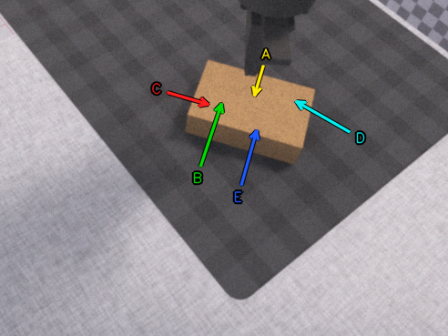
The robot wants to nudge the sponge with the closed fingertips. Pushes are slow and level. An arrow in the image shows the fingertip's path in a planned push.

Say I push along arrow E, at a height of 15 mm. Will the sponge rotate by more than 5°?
Yes.
